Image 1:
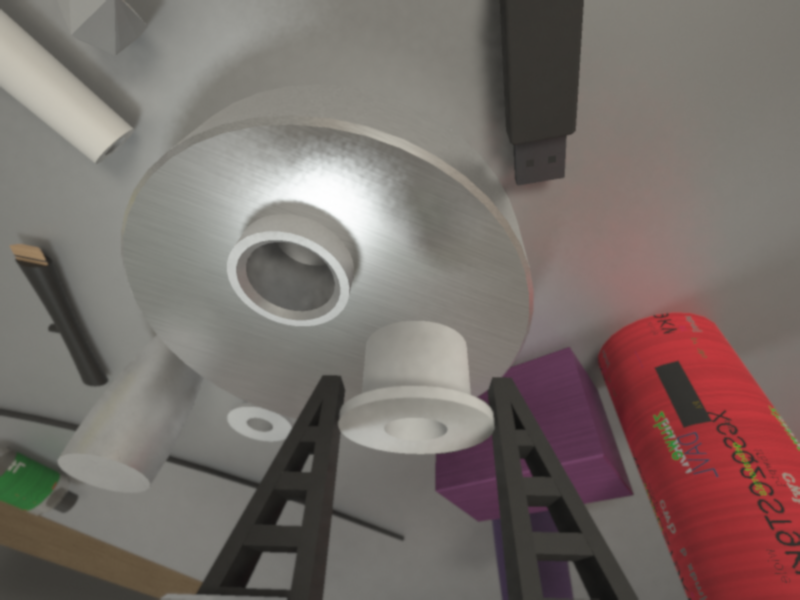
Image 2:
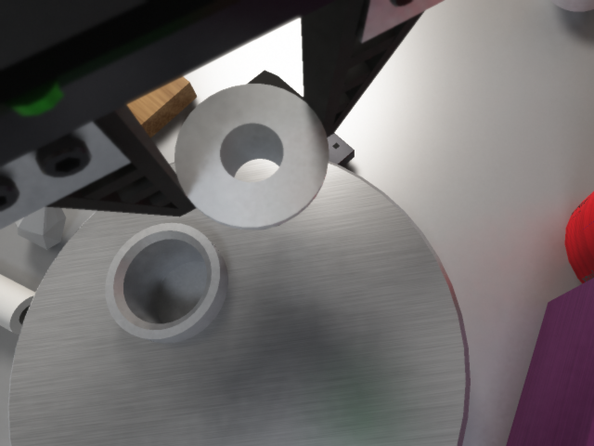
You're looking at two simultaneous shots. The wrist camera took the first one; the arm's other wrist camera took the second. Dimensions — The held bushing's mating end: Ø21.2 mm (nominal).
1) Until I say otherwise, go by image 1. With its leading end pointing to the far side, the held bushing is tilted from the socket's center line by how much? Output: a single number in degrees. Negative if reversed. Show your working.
Leading end at [416, 349]
10 mm back along its center line: [415, 393]
If it were straight, that would be at [413, 388]
The difference has a component of 5.0 px to the far side
At about 3.19 px/mm, that's 5.0 / 3.19 = 1.6 mm
Its back end leans asin(1.6 / 10) = 9° that way, so its leading end points to the near side
Final answer: -9
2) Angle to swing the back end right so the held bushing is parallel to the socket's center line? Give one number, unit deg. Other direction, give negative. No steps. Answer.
-5
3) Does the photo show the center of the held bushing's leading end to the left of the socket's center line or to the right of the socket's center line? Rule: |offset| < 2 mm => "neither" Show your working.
Leading end at [416, 349], socket at [288, 283]
Gap along the axis ≈ 19.1 mm
Pushed straight in, it lands at [419, 290]
Its miss has a component of 128.7 px right
Scale that way ≈ 4.05 px/mm
Offset = 128.7 / 4.05 = 31.8 mm
Final answer: Right
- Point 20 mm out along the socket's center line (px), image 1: [262, 343]
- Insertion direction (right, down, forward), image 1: [0.07, -0.67, 0.74]
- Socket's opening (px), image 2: [162, 278]
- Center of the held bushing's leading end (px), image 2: [259, 183]
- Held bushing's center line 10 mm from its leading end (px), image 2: [255, 166]
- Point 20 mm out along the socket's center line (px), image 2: [124, 254]
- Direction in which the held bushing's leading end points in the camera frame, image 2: [0.00, 0.25, 0.97]
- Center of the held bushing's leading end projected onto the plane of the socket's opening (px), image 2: [274, 216]
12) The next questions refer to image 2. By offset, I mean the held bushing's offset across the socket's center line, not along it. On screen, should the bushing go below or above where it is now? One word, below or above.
below
